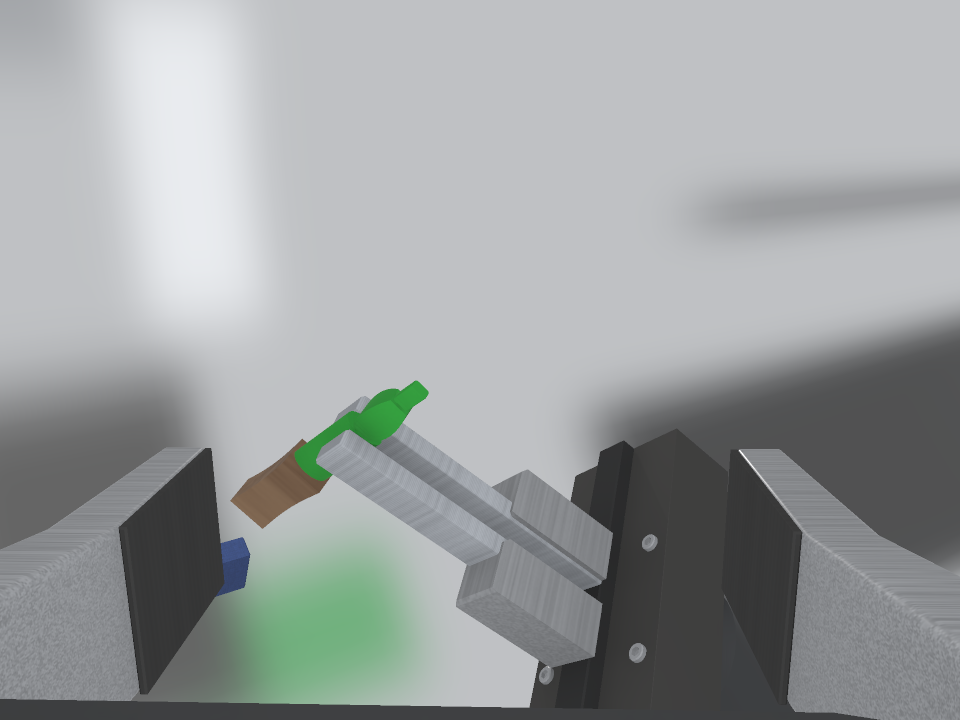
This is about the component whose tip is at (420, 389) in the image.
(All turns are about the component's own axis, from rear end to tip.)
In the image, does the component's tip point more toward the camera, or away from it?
toward
